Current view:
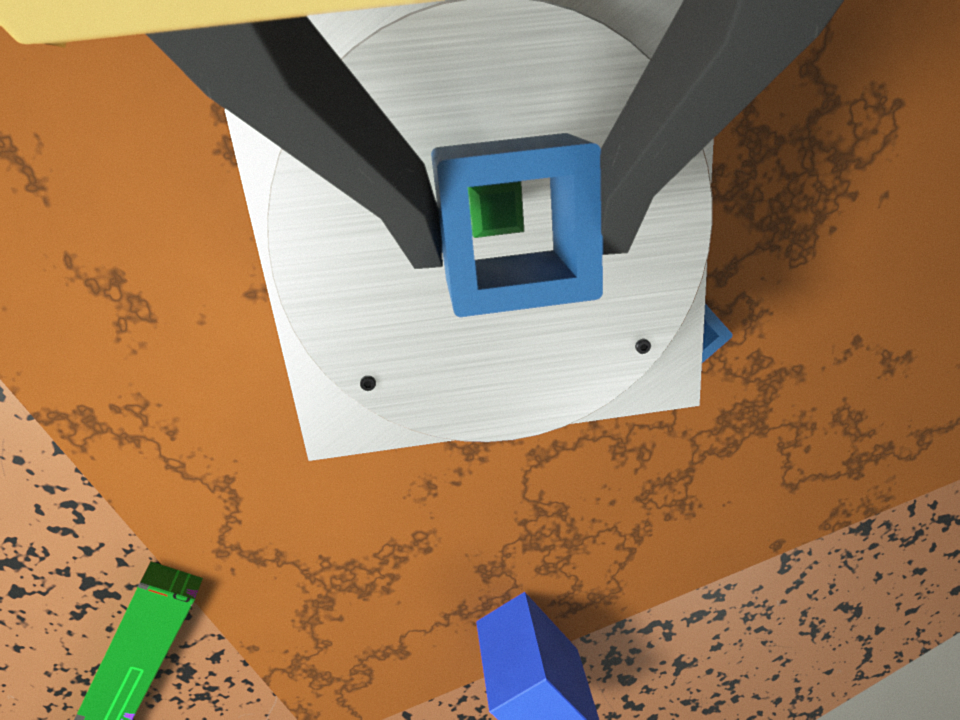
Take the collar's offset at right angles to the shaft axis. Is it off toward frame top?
Yes
